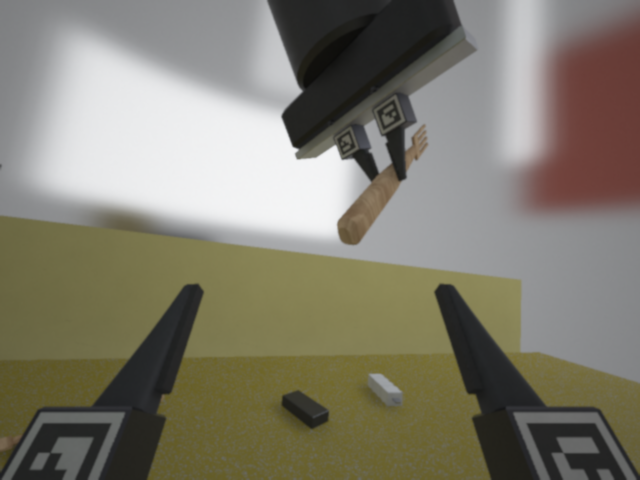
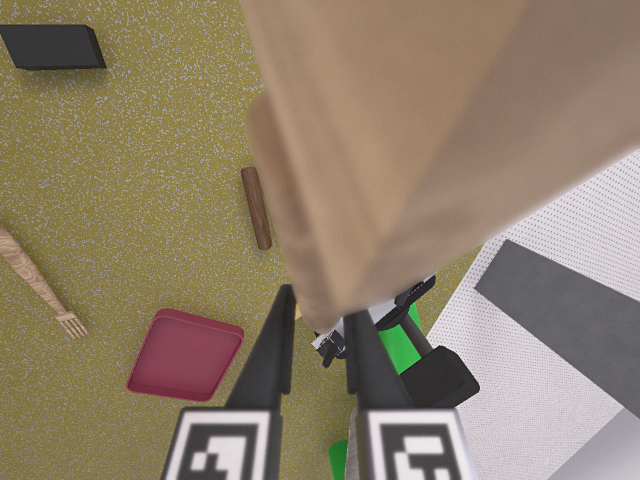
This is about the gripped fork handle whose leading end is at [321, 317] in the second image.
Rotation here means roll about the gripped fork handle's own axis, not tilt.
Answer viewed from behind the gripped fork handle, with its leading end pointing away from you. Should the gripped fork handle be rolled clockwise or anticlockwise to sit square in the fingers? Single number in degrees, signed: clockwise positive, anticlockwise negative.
16.7
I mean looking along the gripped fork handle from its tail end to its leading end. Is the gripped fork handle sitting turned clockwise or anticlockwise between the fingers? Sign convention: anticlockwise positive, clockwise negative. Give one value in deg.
16.7
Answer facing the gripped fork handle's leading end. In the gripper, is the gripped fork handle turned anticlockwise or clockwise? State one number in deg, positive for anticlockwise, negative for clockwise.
-16.7
